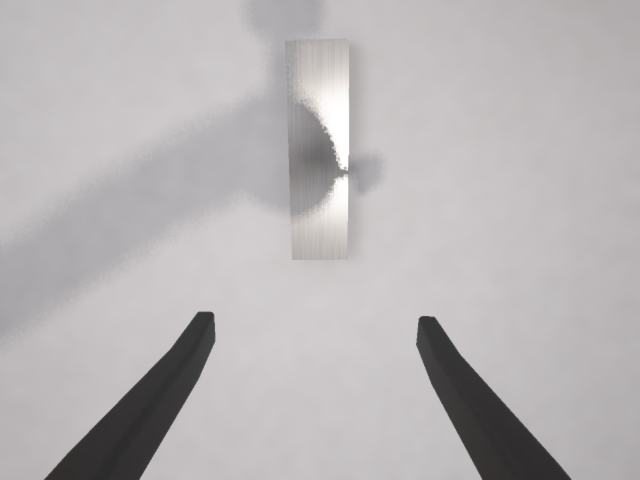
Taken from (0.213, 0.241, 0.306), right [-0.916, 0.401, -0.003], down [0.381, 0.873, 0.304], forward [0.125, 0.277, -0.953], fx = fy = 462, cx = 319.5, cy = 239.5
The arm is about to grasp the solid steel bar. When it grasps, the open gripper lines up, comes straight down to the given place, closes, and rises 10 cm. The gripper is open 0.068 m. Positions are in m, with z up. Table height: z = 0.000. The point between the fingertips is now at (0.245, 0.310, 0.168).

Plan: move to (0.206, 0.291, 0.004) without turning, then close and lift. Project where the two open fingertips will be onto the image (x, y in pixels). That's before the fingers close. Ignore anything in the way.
(309, 159) and (414, 162)

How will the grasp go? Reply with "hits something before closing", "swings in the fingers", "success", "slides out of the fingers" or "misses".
hits something before closing
